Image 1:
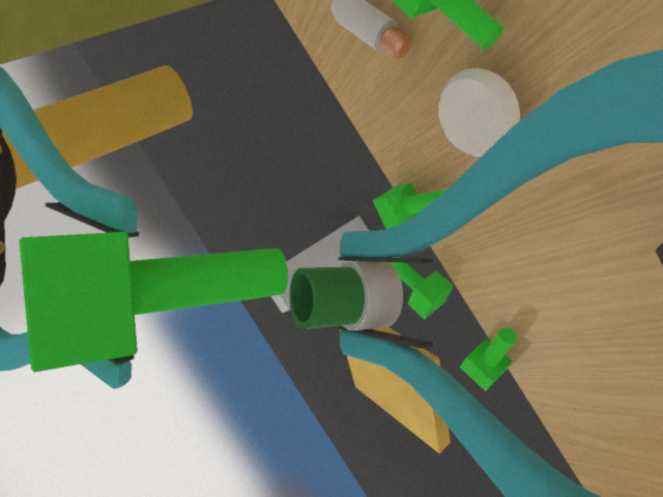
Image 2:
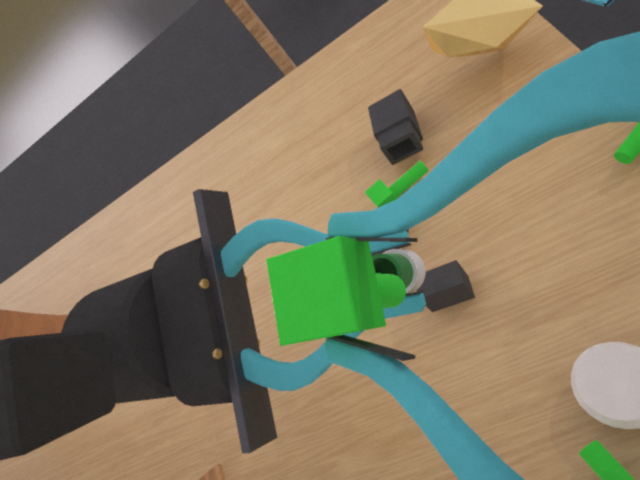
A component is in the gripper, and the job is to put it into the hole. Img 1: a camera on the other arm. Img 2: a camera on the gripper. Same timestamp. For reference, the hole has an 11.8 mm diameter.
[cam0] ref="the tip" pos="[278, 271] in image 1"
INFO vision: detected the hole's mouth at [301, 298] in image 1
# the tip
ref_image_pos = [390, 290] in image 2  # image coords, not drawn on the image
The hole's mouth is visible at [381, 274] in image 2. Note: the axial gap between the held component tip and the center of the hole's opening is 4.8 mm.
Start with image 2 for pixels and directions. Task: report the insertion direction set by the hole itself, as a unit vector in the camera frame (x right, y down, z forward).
[0.49, 0.02, 0.87]
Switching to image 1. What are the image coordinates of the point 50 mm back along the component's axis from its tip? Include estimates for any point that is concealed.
[37, 298]
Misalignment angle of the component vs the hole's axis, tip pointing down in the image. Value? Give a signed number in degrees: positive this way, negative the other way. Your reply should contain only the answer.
-4.5
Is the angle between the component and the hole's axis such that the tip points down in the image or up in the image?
Up
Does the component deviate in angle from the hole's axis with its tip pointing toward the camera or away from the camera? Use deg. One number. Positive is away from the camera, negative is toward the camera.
0.9
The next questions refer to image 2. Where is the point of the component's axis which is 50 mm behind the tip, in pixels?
[311, 292]
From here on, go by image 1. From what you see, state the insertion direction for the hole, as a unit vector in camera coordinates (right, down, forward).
[0.87, 0.00, 0.49]
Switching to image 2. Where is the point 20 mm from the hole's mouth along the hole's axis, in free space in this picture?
[358, 277]
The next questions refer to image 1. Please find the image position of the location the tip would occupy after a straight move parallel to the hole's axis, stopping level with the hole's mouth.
[295, 271]
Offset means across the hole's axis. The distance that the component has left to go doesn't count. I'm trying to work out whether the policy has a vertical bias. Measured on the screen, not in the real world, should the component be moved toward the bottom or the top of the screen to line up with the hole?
Bottom
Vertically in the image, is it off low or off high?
High
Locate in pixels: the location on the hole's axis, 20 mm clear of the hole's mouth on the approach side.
[220, 302]
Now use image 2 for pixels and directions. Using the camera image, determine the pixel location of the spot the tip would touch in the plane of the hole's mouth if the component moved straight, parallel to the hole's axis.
[394, 289]
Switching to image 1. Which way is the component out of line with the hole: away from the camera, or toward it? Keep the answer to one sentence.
It is out of line away from the camera.
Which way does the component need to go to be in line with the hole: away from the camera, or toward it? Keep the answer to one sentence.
It needs to go toward the camera.
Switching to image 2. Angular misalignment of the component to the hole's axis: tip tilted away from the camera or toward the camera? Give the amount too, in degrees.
Toward, 1.5°
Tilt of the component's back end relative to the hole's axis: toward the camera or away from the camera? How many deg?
Away, 1.5°
